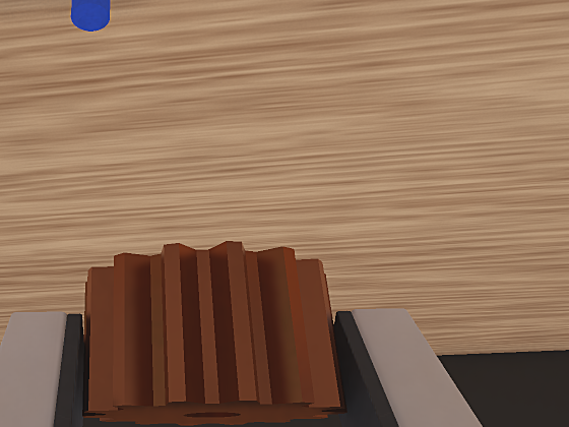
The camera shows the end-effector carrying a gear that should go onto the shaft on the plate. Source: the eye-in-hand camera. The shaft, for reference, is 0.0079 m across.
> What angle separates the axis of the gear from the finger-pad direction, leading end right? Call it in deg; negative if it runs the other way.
0
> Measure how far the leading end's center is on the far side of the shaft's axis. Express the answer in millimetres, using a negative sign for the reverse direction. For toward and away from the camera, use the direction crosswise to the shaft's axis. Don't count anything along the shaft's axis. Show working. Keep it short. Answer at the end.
Leading end at (203, 279), shaft at (90, 23)
Gap along the axis ≈ 51.7 mm
Pushed straight on, it lands at (185, 44)
Its miss has a component of 23.2 px to the far side
Scale that way ≈ 3.37 px/mm
Offset = 23.2 / 3.37 = 6.9 mm
=> 6.9
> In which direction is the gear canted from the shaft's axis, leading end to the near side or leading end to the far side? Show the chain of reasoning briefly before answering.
If it were straight, the gear would be seen about 68° from end-on
It's seen about 75° from end-on
Its tail end leans 75 - 68 = 7° to the far side, so its leading end points to the near side
=> near side
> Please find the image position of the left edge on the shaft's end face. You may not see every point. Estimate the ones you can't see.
(78, 23)
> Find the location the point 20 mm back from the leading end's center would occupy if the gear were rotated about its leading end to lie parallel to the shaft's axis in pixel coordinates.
(213, 411)
